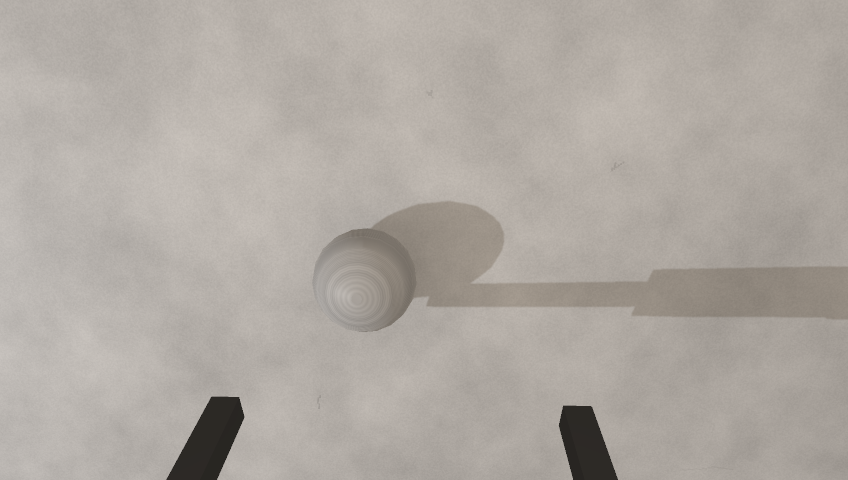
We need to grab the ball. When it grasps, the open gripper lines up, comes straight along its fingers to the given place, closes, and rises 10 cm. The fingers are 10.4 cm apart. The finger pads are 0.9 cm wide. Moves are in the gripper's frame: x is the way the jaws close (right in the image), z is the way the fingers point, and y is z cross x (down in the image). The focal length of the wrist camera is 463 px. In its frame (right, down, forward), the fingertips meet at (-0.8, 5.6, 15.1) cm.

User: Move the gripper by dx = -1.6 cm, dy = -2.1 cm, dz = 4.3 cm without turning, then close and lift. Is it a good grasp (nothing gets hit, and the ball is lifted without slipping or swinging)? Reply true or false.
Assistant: true
